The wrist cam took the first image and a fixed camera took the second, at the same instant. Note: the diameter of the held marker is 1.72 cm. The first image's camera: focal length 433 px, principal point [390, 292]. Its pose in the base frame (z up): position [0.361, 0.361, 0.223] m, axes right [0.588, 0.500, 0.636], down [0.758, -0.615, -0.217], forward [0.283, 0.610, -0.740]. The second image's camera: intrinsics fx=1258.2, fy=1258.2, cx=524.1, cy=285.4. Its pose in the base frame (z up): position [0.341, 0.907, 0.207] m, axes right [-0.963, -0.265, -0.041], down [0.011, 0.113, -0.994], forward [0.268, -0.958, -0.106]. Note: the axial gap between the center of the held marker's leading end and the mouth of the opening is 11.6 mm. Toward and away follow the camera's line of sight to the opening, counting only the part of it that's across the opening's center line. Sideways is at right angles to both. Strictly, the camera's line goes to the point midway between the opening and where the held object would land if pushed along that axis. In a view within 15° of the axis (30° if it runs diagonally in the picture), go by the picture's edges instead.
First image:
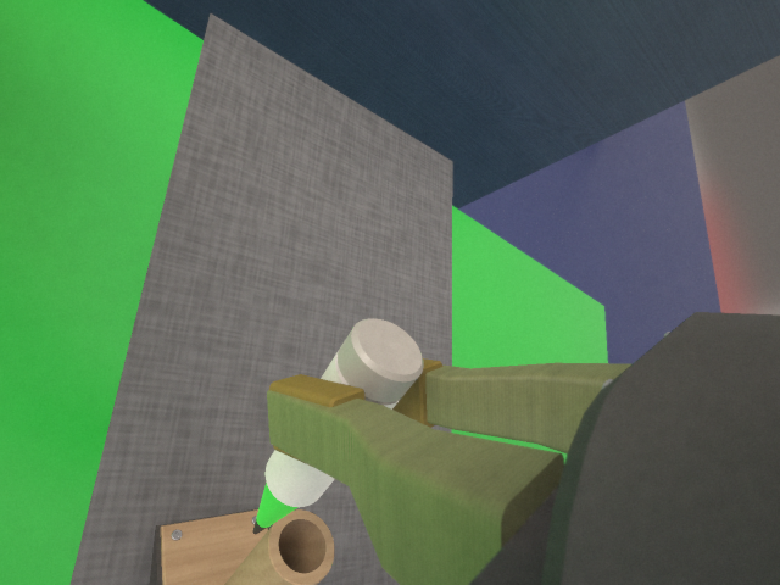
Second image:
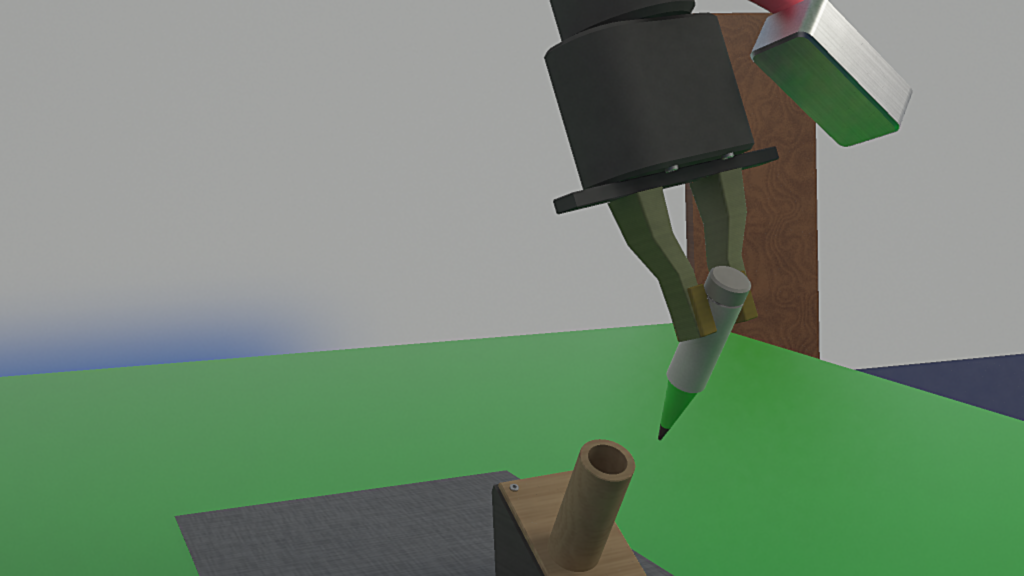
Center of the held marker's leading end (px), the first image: [255, 531]
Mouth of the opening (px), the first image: [302, 544]
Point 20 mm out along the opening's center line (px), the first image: [328, 517]
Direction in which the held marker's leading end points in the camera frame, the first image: [-0.48, 0.72, 0.51]
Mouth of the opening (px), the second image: [607, 459]
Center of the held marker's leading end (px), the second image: [659, 439]
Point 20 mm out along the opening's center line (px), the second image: [619, 426]
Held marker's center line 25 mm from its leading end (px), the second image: [678, 396]
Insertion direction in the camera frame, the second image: [-0.22, 0.78, 0.59]
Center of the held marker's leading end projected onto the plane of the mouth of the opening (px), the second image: [652, 457]
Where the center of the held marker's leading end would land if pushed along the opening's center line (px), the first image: [242, 548]
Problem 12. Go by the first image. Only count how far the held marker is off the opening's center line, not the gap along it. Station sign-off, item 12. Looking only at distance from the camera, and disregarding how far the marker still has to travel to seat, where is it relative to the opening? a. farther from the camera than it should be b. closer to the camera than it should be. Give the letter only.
b
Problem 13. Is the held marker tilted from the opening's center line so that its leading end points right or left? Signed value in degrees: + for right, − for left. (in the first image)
0.9
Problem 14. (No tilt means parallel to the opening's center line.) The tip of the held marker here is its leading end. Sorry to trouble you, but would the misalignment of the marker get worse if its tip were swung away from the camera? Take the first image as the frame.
Yes
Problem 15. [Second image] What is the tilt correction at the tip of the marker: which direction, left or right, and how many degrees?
Right, 1.6°
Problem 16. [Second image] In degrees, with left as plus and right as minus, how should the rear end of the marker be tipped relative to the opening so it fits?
+1.6°
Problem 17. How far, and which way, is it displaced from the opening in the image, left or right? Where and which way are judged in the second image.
17.7 mm right
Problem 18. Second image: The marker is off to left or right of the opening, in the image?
Right
